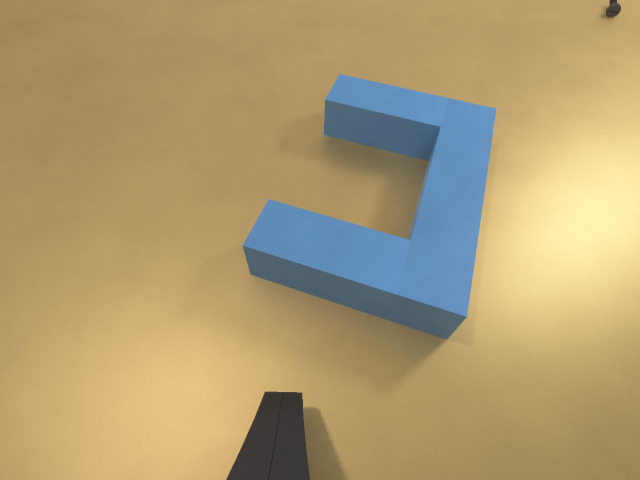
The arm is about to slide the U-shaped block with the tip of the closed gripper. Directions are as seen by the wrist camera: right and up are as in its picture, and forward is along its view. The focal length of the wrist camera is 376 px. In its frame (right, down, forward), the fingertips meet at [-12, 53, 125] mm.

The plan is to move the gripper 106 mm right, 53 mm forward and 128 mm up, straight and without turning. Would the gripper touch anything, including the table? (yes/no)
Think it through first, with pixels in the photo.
Path of the gripper's tip: [284, 399] to [519, 81]
Height above the table: 12 mm to 43 mm
After 45 mm, a finger hits the U-shaped block at [375, 288].
Answer: yes

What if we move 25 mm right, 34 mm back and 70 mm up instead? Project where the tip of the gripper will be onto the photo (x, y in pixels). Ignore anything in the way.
[372, 167]

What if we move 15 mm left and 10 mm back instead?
[230, 413]
